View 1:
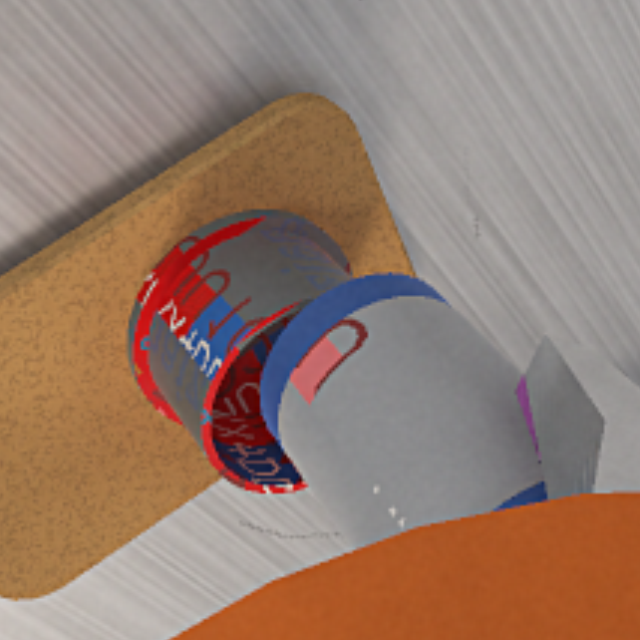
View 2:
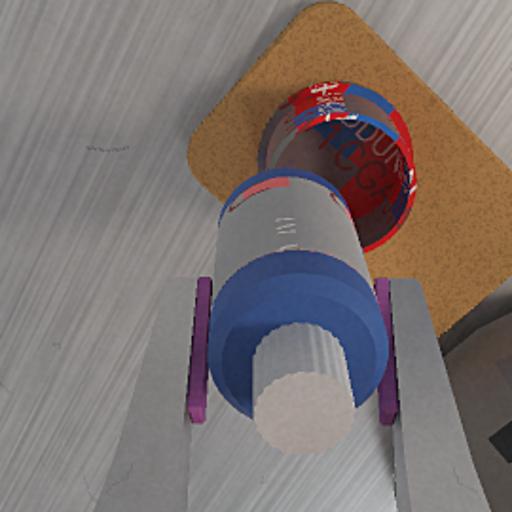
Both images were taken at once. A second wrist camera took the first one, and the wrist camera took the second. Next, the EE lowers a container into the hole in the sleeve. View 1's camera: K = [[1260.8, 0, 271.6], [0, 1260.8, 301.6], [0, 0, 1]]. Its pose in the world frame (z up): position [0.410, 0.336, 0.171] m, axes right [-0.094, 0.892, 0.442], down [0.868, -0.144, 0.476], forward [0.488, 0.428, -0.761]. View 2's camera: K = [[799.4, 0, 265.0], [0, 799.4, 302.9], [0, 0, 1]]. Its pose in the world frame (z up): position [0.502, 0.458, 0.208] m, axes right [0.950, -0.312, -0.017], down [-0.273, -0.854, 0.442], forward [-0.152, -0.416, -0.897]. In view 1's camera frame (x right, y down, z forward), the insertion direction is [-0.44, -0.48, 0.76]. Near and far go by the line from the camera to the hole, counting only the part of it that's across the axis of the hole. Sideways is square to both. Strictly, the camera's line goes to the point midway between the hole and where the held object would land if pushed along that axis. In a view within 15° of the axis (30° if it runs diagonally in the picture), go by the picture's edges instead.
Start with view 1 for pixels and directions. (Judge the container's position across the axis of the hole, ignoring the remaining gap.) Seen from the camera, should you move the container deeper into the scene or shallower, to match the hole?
Deeper
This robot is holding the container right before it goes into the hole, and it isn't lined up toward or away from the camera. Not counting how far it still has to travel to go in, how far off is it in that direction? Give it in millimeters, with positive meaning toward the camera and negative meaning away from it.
+10 mm
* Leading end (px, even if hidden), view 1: (351, 358)
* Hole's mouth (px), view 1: (308, 397)
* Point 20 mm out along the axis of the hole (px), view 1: (389, 489)
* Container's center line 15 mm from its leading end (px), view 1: (414, 433)
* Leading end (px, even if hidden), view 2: (284, 228)
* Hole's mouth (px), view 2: (340, 188)
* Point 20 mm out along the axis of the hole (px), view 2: (348, 224)
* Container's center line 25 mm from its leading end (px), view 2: (290, 287)
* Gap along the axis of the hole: 10 mm
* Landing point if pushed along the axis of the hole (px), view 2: (284, 210)
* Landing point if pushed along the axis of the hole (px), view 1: (312, 317)
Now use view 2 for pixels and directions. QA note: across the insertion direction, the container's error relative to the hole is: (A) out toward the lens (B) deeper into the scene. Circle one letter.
B
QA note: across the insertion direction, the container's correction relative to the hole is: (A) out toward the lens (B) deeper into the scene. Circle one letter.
A
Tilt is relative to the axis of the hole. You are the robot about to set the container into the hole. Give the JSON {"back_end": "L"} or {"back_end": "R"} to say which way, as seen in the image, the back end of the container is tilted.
{"back_end": "R"}
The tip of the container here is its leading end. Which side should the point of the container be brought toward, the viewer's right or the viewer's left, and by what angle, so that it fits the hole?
The viewer's right, 2°
